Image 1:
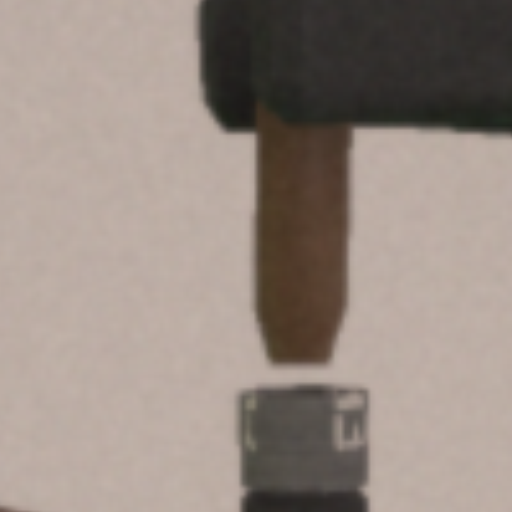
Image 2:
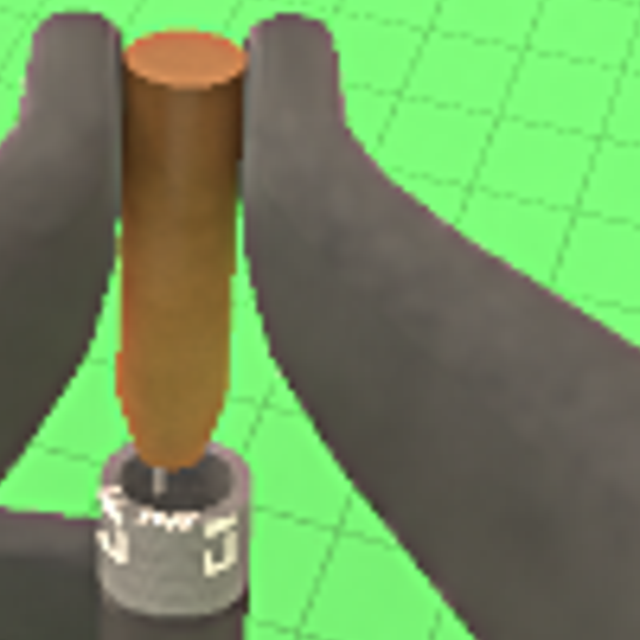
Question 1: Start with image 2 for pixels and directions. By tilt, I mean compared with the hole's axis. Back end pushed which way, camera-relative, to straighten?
Away from the camera.
